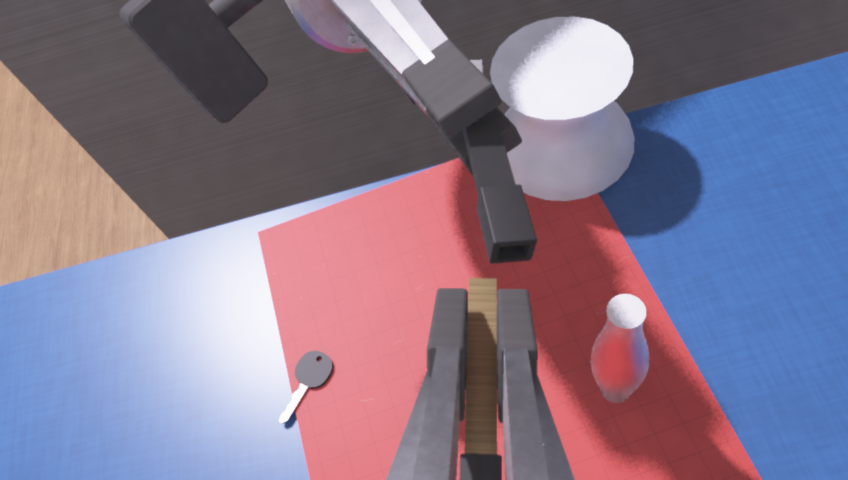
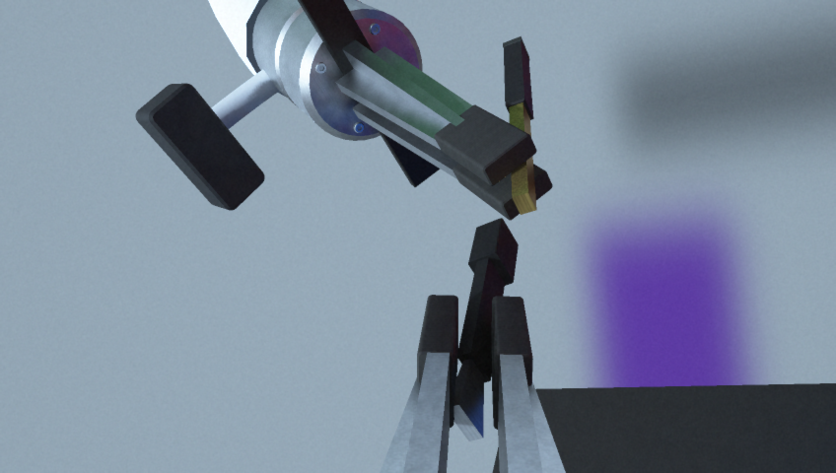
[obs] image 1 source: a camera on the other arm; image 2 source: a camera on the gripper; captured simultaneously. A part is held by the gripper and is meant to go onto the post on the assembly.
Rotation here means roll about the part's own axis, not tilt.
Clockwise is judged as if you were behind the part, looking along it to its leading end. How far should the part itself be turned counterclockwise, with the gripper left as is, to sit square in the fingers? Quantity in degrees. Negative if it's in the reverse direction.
-29
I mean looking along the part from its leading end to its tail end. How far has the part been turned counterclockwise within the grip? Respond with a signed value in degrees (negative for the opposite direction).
-29
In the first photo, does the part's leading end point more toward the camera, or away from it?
toward
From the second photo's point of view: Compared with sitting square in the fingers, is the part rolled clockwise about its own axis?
no
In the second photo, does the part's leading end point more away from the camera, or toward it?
away
